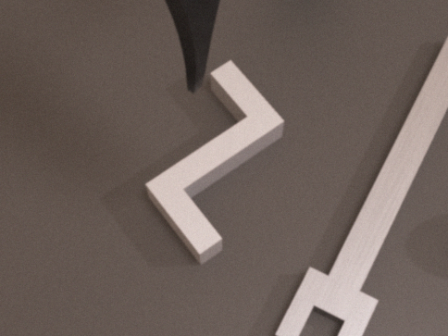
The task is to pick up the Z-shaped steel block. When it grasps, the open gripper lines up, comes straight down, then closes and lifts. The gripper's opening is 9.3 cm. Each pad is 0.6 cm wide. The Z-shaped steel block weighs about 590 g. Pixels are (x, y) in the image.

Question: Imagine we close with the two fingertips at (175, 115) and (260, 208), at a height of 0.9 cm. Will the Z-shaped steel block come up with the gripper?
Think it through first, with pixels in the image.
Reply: Way in: clear.
The fingers overlap it by 1.3 cm from their tips.
Width at the pads: 1.7 cm
Once gripped, the pads press on it head-on.
Weight: about 590 g
Center of mass: (216, 159), 0.1 cm horizontally from the middle of where it's gripped
The pads can hold that.
Answer: Yes.
